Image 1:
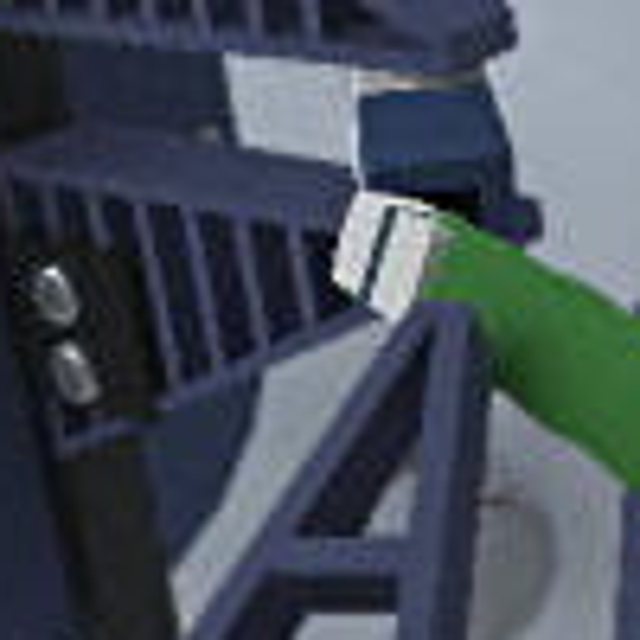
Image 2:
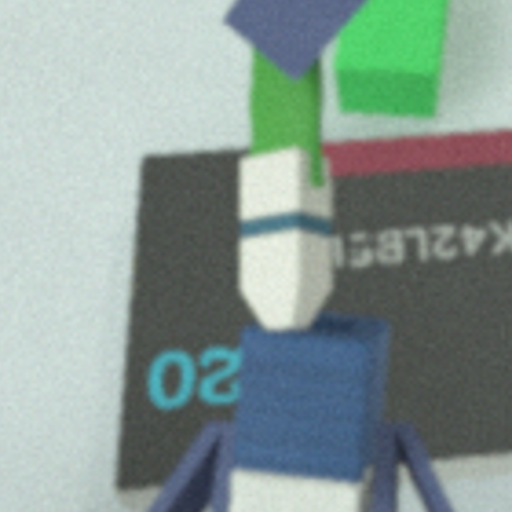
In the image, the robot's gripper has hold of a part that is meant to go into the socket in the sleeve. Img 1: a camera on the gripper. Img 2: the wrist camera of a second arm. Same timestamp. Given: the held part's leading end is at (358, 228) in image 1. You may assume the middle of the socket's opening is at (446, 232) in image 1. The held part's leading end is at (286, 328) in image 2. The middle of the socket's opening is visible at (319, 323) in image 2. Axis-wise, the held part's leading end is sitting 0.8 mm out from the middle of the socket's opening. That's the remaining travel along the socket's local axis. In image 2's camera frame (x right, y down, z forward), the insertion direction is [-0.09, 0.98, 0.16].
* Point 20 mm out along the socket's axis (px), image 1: (483, 378)
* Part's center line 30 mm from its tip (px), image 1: (565, 355)
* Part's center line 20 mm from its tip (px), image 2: (285, 106)
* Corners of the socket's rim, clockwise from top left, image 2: (275, 325), (290, 313), (360, 321), (349, 333)
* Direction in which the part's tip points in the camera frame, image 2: [0.04, 0.98, -0.18]
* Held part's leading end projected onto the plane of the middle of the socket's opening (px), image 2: (286, 336)
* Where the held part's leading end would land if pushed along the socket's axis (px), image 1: (357, 223)

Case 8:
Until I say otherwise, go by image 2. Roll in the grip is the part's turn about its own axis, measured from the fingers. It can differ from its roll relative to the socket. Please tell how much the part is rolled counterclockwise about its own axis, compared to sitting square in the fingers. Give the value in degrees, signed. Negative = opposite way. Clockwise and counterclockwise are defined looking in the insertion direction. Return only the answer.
-21.8

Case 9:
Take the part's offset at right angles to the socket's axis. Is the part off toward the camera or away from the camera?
toward the camera

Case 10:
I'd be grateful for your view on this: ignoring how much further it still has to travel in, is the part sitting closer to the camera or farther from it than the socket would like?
closer

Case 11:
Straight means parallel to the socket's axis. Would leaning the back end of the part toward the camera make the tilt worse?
No

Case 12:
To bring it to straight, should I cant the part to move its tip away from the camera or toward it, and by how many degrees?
Tip away from the camera, 20.5°

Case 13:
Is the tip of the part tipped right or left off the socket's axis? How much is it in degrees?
Right, 4.2 deg

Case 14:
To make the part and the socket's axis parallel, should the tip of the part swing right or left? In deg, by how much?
Left, 4.2 deg

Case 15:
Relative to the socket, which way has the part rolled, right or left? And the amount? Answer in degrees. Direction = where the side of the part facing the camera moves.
Left, 24.4 deg
